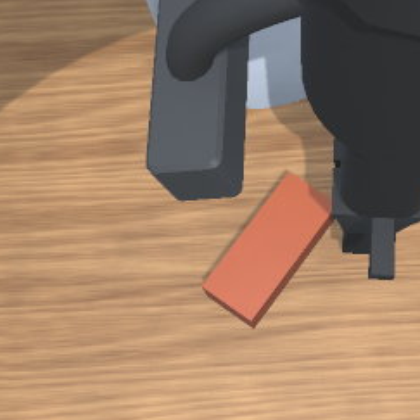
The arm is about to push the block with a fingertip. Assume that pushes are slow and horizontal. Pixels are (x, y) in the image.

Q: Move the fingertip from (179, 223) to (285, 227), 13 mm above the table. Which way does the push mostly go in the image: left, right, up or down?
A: right

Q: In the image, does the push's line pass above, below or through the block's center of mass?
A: Above it

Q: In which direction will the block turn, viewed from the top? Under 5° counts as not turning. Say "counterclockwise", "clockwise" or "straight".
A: clockwise
